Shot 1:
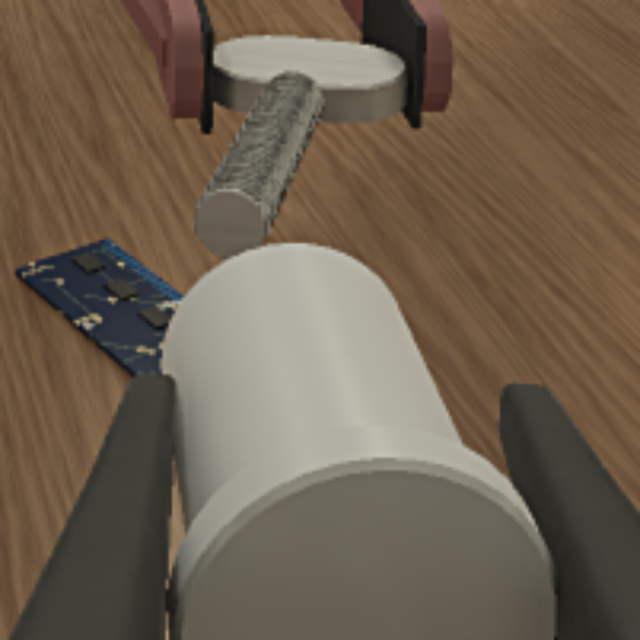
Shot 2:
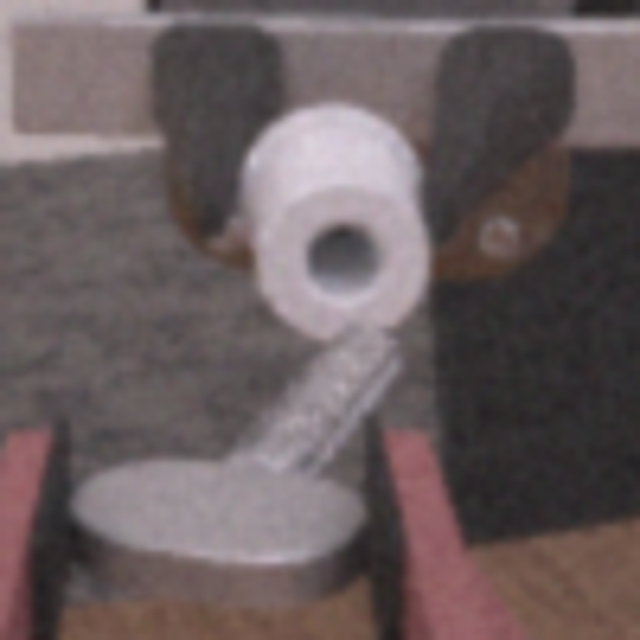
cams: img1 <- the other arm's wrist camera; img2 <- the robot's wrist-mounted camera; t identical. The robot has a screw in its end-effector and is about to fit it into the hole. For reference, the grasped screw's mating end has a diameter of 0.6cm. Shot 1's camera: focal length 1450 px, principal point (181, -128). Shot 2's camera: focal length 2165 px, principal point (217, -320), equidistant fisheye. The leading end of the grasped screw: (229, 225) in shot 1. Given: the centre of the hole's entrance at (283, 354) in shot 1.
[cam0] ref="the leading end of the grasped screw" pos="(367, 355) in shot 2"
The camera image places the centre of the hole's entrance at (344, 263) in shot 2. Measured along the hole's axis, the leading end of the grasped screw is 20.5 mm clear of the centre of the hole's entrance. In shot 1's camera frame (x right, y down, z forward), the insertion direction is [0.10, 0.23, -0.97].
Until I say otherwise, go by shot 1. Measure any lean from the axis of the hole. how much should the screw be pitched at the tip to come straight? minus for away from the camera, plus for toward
-7°

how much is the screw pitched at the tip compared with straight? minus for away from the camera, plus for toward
+7°

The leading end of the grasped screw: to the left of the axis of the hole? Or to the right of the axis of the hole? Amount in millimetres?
left, 1 mm

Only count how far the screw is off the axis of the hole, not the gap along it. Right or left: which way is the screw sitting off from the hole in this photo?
left

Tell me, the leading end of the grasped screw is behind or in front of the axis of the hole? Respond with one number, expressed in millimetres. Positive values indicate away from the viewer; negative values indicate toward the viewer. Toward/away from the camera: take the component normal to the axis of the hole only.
1

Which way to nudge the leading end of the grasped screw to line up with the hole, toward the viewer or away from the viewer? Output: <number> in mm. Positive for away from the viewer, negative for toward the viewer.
-1

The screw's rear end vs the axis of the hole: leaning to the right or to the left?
right

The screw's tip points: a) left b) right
a
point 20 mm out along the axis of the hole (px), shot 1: (240, 208)
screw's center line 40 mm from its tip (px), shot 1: (313, 60)
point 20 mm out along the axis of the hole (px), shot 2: (358, 335)
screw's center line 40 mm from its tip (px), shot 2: (190, 563)
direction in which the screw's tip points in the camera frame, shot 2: [0.34, -0.05, 0.94]
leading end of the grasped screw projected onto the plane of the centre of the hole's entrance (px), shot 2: (351, 280)
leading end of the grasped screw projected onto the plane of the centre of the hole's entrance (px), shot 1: (272, 377)

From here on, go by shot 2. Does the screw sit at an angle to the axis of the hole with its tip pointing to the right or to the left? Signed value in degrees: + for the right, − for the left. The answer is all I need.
20
